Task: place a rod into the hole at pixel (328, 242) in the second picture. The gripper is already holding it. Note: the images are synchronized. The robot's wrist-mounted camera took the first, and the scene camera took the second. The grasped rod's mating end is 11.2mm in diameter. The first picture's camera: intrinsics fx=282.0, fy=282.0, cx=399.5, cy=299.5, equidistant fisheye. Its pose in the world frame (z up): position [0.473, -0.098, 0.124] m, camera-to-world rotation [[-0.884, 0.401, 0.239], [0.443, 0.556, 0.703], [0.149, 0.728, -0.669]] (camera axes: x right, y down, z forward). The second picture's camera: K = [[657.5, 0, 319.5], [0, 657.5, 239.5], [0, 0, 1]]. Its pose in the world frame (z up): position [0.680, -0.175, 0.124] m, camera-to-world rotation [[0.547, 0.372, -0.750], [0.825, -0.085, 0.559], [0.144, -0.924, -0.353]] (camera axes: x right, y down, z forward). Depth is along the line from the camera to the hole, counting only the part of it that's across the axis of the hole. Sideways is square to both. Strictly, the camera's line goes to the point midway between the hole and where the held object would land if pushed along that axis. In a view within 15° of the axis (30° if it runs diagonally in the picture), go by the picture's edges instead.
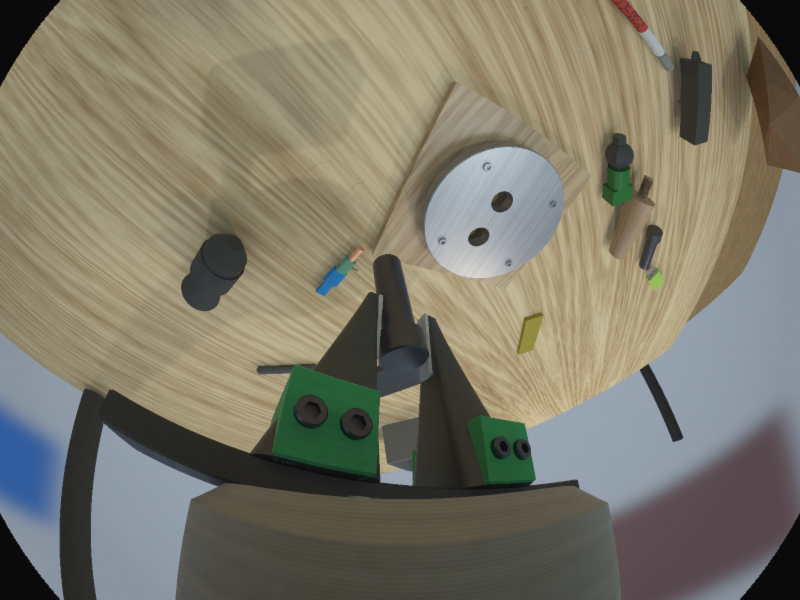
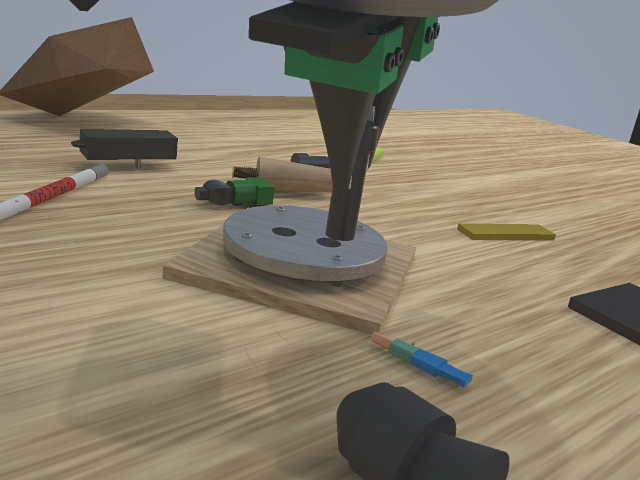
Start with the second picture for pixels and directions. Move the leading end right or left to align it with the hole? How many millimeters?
left, 4.1 mm

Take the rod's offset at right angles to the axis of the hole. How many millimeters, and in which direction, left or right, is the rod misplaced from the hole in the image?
4.1 mm, right
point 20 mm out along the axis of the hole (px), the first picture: (494, 262)
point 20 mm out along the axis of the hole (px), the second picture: (335, 201)
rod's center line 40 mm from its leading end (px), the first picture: (402, 351)
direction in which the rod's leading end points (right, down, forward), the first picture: [-0.15, -0.73, 0.67]

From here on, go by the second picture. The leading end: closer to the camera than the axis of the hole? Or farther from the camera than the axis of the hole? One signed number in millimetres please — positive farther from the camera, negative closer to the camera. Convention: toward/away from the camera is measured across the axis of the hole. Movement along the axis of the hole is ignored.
-48.1
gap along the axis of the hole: 21.8 mm
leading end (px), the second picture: (339, 235)
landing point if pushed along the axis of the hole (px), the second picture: (331, 287)
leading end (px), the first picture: (386, 265)
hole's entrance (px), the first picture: (478, 237)
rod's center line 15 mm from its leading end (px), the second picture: (346, 197)
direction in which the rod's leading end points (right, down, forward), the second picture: [-0.14, 0.92, 0.35]
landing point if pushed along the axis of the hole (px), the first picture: (381, 234)
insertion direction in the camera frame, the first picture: [-0.15, -0.73, 0.67]

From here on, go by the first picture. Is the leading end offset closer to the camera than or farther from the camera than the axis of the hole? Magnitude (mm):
closer, 23.7 mm

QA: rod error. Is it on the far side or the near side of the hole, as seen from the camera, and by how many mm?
Near side, 23.7 mm
